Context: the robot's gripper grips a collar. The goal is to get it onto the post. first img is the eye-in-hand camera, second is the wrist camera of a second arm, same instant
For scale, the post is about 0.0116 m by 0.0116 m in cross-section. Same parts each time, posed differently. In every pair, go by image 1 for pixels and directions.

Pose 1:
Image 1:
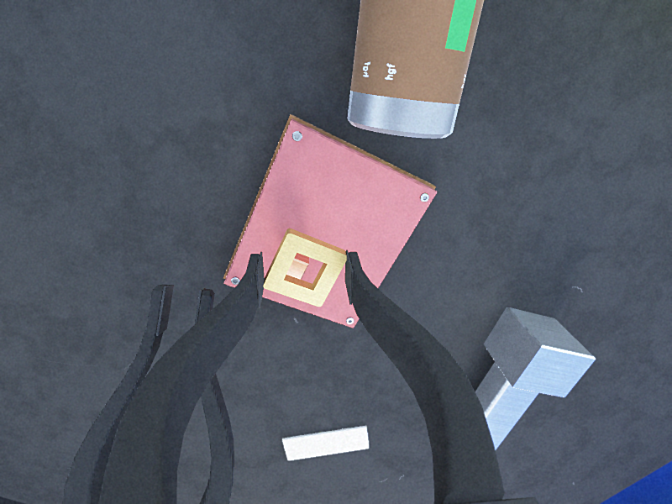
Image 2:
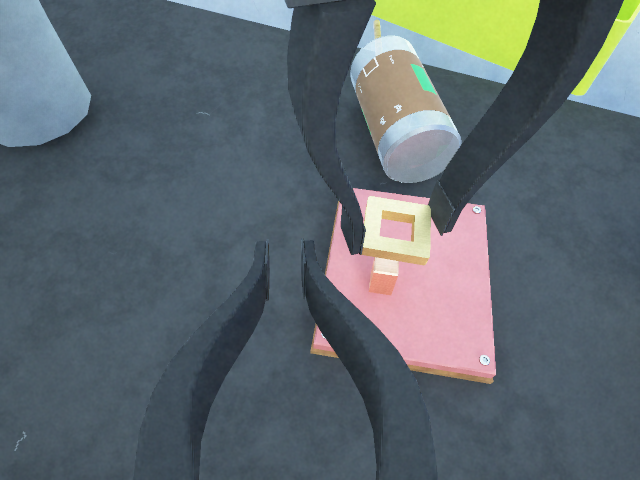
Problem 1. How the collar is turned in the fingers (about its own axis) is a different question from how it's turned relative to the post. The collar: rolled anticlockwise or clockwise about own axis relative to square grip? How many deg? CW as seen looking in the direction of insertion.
Clockwise, 25°
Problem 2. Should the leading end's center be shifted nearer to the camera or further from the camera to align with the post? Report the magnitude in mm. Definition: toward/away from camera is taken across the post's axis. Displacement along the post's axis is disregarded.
Further, 8.5 mm
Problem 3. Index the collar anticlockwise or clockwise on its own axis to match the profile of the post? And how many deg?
0°
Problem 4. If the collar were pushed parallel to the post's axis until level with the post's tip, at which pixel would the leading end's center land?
(304, 255)
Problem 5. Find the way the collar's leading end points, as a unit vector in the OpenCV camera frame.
[-0.13, -0.43, 0.89]

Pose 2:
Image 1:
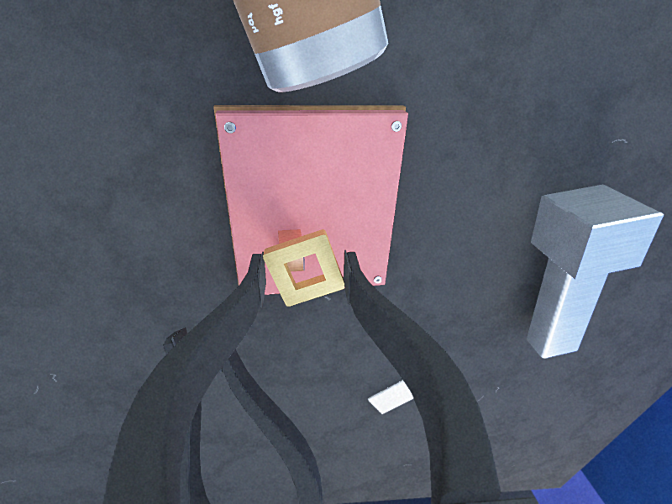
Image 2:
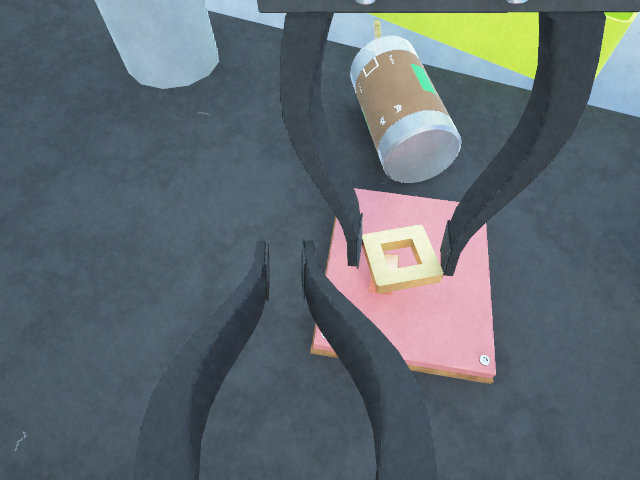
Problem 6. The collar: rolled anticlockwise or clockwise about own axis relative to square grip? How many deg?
Anticlockwise, 19°
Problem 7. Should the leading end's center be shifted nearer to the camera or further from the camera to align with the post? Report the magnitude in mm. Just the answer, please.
Nearer, 0.7 mm
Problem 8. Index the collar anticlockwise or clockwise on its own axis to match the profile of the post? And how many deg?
Clockwise, 19°
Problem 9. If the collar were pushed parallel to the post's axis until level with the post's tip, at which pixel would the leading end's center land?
(304, 262)
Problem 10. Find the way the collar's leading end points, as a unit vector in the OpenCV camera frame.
[-0.09, -0.45, 0.89]

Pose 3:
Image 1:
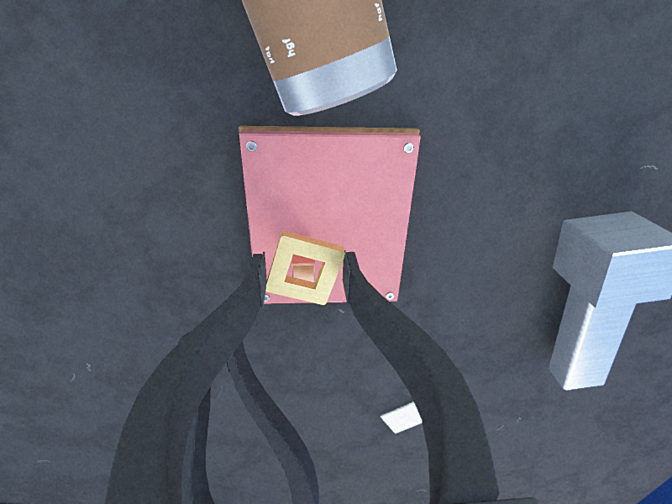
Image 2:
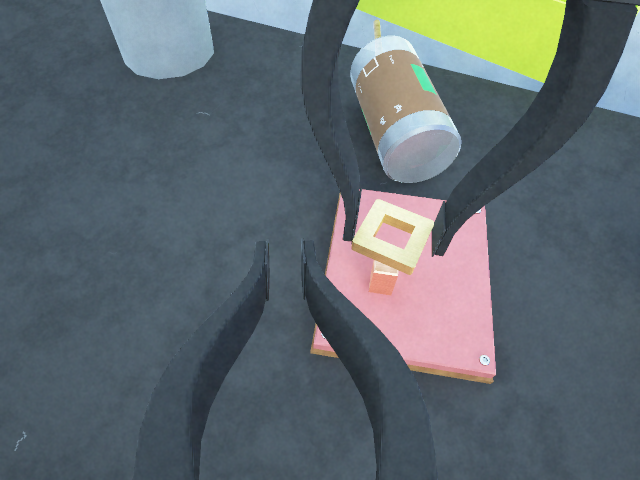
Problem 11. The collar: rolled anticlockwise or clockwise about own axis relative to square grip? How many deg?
Clockwise, 18°
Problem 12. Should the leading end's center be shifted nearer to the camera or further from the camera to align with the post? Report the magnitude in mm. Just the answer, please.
Further, 9.3 mm
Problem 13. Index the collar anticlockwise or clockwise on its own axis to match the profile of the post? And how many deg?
Anticlockwise, 18°
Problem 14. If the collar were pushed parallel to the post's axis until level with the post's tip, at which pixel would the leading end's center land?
(304, 258)
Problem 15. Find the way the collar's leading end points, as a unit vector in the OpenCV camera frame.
[-0.09, -0.45, 0.89]

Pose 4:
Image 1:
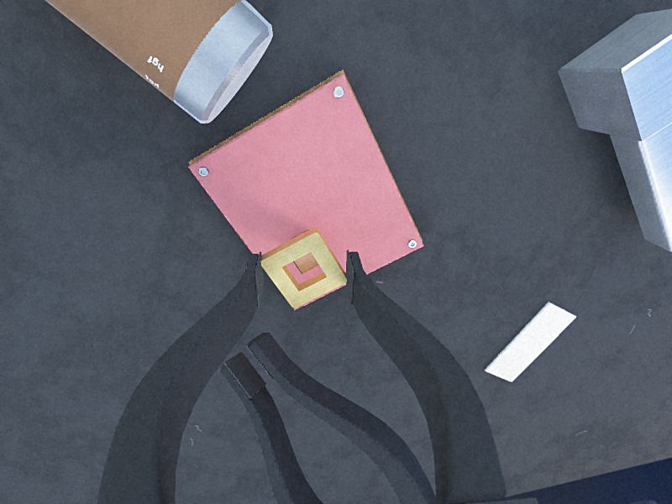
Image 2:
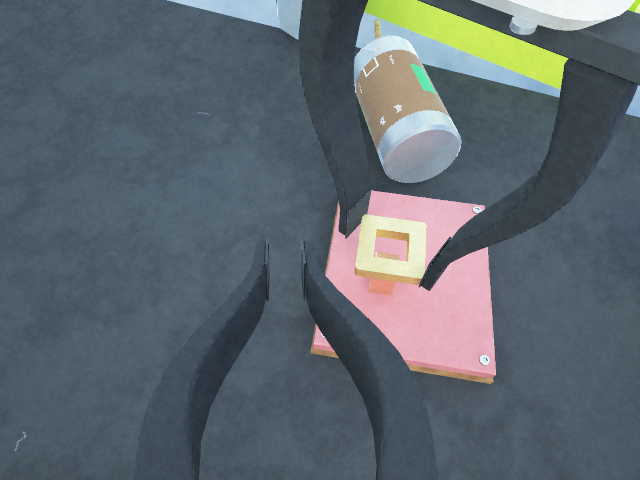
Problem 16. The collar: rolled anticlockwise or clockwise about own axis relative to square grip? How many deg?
Anticlockwise, 29°
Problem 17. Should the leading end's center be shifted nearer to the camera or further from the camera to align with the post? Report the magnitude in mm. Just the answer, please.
Further, 1.5 mm
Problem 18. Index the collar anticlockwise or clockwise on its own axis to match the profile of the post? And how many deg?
0°
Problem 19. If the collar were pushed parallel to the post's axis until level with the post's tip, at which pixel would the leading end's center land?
(304, 258)
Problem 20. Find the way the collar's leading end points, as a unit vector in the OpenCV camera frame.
[-0.08, -0.45, 0.89]

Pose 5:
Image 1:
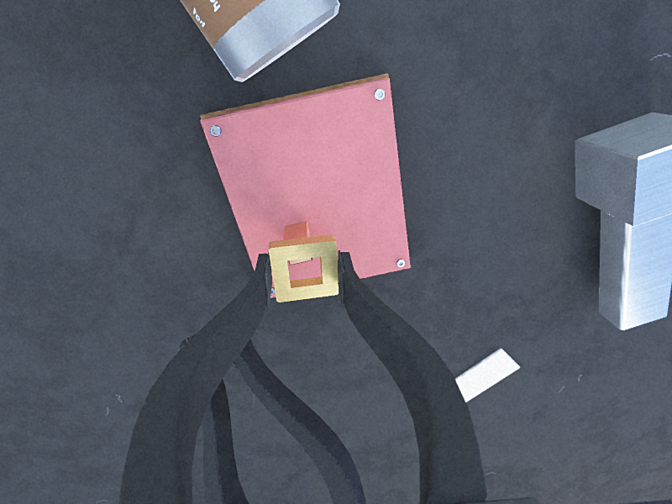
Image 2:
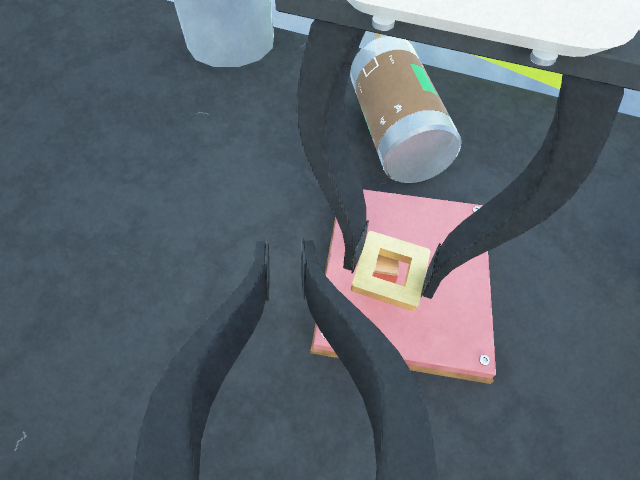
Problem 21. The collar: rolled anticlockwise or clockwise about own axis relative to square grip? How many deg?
Anticlockwise, 4°
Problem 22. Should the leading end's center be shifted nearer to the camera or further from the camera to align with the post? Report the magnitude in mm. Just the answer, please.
Nearer, 5.6 mm
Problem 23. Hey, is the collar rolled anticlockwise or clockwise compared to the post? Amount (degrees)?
Clockwise, 9°
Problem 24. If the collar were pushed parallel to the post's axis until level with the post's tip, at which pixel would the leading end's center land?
(304, 263)
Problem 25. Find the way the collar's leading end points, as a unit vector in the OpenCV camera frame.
[-0.16, -0.50, 0.85]
